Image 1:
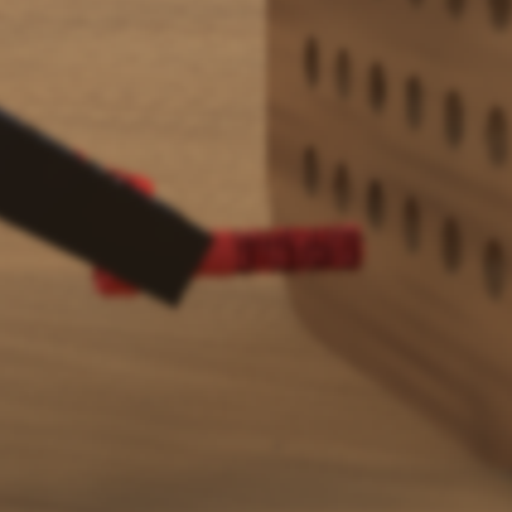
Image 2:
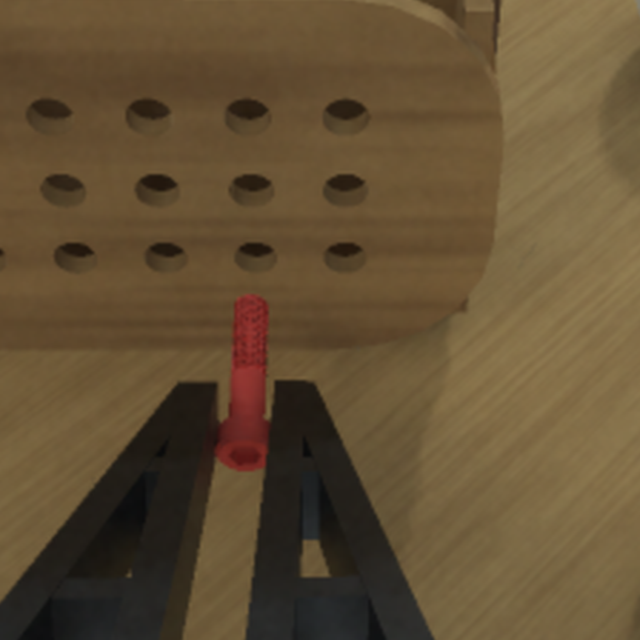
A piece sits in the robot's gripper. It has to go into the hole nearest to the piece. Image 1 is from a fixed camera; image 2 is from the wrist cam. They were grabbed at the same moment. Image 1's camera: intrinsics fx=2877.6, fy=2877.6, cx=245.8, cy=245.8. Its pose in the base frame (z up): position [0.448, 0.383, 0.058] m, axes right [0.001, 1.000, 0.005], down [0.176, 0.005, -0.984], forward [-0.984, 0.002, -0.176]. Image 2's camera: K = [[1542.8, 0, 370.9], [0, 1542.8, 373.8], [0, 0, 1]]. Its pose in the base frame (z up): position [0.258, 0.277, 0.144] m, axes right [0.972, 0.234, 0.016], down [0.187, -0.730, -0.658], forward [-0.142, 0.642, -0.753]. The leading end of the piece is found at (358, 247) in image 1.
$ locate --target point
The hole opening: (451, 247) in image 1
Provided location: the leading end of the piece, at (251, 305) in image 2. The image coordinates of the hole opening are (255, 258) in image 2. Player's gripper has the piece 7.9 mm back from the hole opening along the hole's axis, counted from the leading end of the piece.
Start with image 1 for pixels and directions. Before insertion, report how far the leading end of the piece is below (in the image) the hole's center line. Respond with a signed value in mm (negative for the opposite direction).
0
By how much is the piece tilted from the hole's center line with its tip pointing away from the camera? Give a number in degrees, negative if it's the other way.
0
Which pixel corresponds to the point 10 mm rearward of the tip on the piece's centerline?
(239, 252)
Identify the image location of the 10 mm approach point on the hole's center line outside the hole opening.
(334, 251)
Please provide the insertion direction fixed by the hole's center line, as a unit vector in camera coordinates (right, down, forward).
[0.97, -0.04, 0.25]
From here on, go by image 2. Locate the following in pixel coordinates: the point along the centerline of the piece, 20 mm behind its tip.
(245, 443)
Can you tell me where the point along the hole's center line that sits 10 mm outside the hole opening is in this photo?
(252, 320)
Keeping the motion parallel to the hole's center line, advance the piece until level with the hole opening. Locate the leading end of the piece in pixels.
(253, 256)
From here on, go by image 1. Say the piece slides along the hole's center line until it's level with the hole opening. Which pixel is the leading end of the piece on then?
(450, 243)
